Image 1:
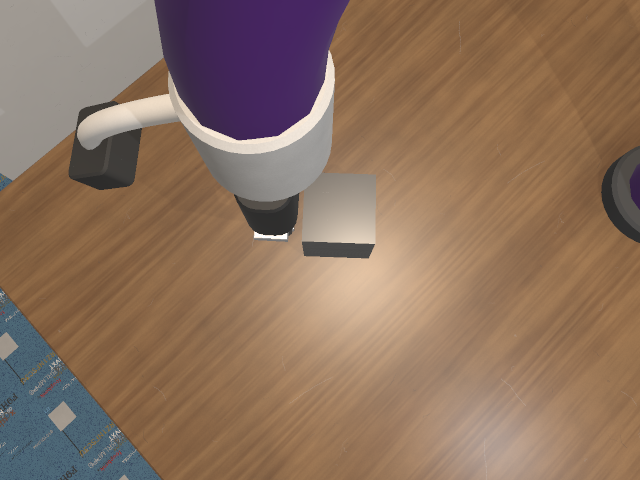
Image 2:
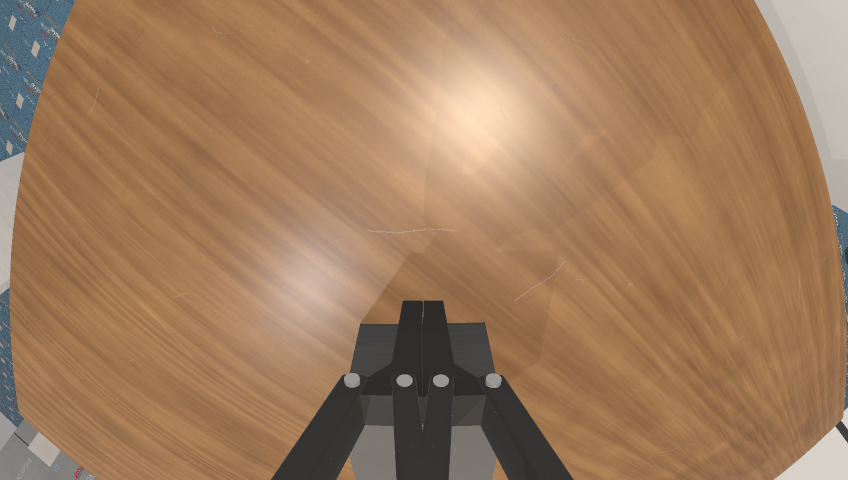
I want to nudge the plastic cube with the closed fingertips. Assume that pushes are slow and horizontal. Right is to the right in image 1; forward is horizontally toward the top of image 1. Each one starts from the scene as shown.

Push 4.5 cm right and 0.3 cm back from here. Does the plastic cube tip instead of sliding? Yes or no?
No

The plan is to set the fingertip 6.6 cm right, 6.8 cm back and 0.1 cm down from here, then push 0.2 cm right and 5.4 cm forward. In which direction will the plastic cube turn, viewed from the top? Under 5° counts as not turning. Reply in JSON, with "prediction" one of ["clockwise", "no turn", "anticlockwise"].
{"prediction": "anticlockwise"}

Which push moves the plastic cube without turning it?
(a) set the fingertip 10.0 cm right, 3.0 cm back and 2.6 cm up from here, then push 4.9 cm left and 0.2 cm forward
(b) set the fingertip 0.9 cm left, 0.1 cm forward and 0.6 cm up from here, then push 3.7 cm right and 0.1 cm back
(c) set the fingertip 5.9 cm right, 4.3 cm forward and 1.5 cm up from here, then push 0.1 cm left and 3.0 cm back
(b)

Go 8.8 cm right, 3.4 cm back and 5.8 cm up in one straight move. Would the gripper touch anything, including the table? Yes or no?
Yes
